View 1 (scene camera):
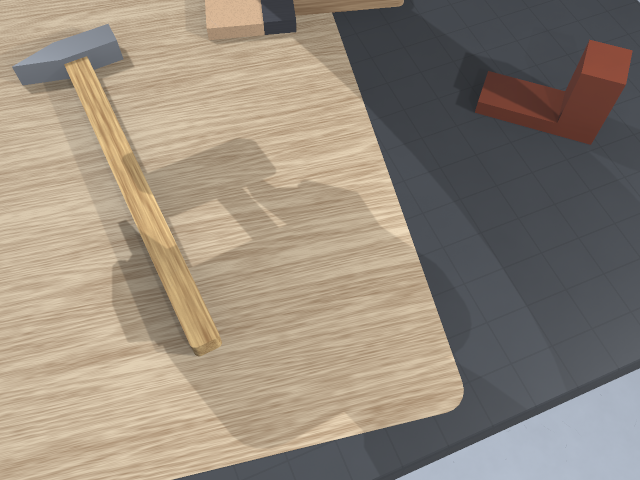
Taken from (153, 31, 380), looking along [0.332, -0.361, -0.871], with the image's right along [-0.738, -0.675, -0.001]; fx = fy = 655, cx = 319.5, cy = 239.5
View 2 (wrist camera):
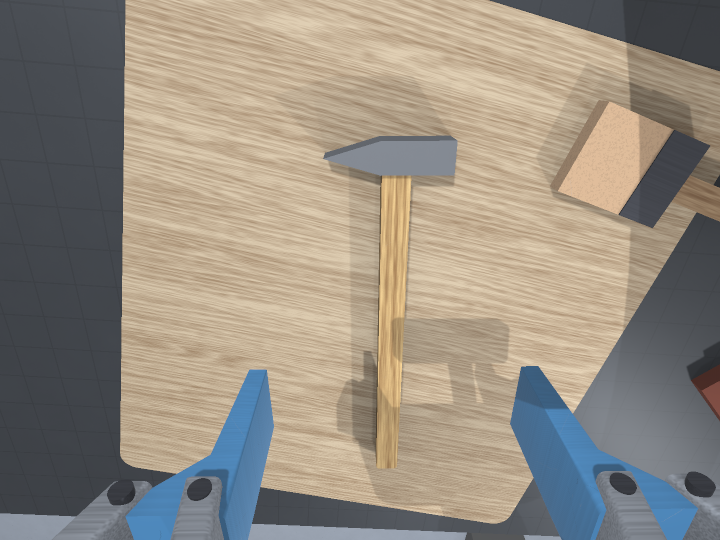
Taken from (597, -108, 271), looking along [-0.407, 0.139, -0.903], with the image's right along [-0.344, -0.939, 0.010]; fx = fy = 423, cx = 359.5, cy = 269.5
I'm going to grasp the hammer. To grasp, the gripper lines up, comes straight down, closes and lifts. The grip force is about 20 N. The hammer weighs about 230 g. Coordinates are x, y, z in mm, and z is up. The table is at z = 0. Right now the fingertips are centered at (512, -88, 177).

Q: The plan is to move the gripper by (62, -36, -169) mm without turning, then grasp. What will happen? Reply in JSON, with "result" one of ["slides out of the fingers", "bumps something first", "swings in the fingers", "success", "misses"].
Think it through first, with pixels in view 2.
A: Open fingertips: (334, 99) and (456, 98)
Their height above the table: 8 mm
Way in: clear.
Between the pads: nothing. They close 11 mm to the side of it.
Answer: {"result": "misses"}
